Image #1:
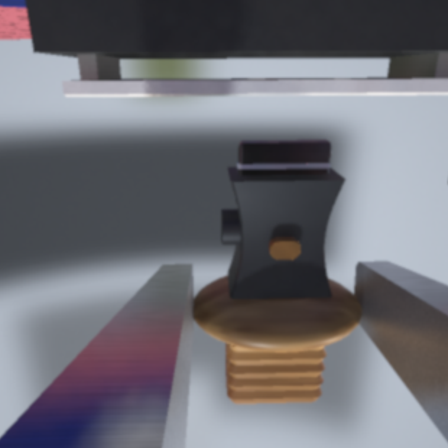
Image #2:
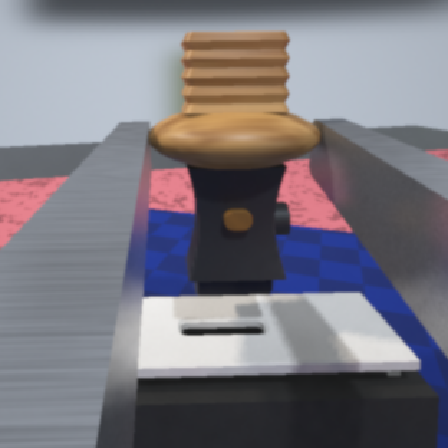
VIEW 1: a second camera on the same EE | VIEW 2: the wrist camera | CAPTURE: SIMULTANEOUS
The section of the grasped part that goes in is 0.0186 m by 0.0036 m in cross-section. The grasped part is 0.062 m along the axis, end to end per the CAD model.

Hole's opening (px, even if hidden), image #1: (299, 92)
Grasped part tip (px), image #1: (284, 141)
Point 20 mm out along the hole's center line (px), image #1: (292, 192)
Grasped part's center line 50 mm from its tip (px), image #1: (273, 346)
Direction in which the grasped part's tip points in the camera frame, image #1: [-0.01, -0.92, -0.40]
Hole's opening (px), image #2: (223, 325)
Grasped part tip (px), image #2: (233, 291)
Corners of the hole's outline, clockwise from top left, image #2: (180, 319), (262, 317), (267, 331), (181, 334)
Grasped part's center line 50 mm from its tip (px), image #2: (232, 87)
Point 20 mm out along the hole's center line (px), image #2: (223, 247)
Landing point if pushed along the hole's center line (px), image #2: (233, 327)
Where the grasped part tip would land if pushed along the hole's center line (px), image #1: (287, 92)
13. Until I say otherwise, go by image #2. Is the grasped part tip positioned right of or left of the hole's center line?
Right
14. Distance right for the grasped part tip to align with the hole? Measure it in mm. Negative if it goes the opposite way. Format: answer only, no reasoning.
-2.5
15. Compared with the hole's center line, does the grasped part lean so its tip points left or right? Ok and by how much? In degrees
0°
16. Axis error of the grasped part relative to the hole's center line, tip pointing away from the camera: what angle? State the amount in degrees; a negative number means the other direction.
0
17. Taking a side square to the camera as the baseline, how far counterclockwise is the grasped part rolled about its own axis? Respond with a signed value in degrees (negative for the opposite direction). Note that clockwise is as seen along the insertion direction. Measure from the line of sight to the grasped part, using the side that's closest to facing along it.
9
